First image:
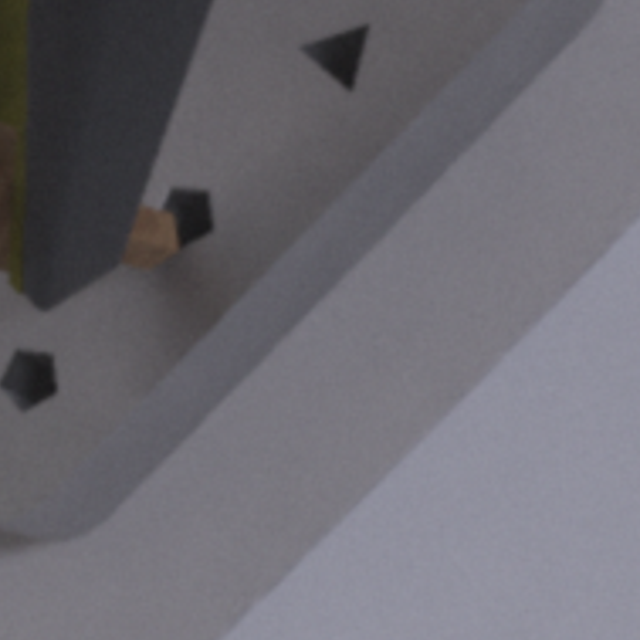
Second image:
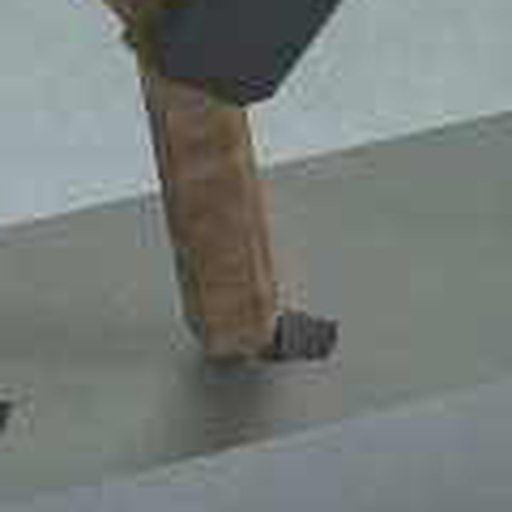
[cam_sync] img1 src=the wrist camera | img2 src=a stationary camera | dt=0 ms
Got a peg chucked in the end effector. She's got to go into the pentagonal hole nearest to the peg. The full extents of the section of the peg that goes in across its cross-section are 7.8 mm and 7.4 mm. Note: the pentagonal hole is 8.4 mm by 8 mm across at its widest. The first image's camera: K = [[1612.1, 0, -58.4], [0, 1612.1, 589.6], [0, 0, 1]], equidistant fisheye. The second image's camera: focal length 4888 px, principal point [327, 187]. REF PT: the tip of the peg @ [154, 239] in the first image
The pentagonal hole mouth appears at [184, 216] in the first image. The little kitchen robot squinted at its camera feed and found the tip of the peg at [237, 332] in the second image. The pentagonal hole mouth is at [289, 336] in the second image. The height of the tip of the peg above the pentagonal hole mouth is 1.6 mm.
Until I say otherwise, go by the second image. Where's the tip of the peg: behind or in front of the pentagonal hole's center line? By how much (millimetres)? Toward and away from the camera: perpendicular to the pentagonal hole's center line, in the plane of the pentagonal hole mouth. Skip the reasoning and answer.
in front, 2.0 mm
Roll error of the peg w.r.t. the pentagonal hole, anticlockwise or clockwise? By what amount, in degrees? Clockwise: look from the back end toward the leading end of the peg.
clockwise, 1°
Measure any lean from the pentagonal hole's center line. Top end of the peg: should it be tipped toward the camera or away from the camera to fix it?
away
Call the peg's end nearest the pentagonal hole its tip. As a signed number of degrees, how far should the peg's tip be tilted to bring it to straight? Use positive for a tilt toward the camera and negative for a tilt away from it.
+6°
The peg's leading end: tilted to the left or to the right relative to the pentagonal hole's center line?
right
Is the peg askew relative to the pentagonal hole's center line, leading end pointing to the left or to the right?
right
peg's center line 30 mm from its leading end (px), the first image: [38, 206]
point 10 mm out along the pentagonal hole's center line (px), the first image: [158, 192]
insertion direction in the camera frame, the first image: [0.45, 0.08, 0.89]
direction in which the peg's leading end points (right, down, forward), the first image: [0.54, -0.07, 0.84]
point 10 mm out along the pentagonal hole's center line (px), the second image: [290, 231]
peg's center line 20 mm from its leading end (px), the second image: [200, 133]
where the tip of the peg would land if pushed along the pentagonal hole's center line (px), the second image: [236, 348]
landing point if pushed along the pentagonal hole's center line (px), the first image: [158, 242]
